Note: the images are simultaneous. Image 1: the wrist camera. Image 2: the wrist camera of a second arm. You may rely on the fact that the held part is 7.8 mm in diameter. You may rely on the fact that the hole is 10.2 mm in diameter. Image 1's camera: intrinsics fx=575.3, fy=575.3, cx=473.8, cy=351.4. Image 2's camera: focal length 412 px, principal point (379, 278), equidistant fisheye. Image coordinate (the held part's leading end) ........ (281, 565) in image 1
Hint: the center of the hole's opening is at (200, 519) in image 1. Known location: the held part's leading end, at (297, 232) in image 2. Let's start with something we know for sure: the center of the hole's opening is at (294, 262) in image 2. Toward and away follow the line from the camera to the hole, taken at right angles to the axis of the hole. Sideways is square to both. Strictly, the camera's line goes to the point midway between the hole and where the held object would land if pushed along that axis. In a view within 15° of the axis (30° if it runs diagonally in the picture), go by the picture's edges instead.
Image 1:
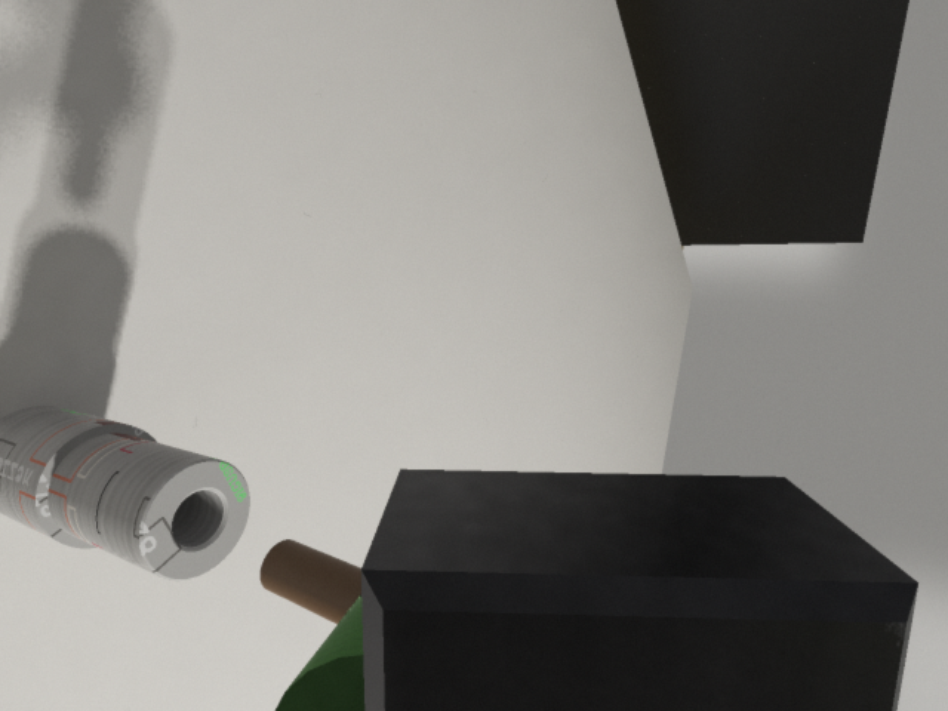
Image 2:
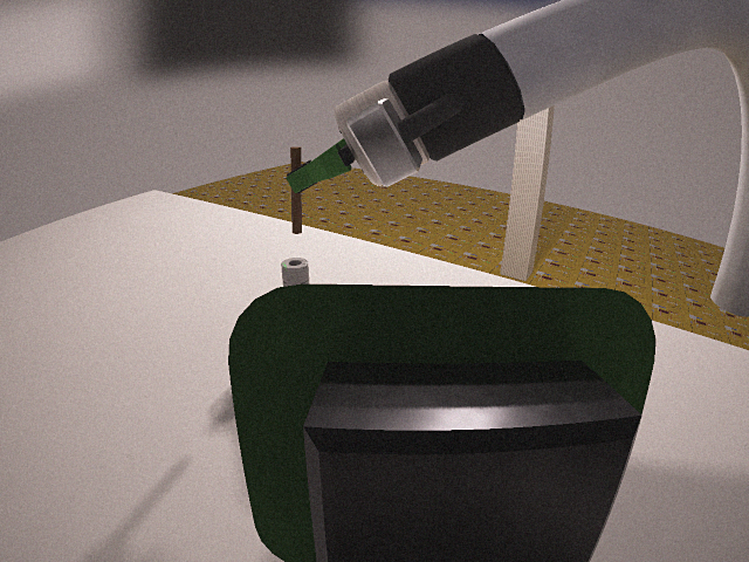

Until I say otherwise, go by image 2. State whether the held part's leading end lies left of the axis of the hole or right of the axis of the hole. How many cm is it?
0.35 cm right
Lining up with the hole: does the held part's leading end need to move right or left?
Left
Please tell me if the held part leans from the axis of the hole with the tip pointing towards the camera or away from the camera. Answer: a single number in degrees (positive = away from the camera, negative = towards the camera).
-1
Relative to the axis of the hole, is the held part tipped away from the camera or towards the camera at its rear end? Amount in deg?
1° away
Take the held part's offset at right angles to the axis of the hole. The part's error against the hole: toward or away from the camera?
Toward
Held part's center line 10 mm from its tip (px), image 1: (327, 585)
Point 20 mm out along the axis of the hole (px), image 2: (292, 238)
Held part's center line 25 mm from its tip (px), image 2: (296, 200)
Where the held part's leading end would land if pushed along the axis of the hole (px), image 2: (299, 262)
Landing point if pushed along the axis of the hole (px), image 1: (181, 526)
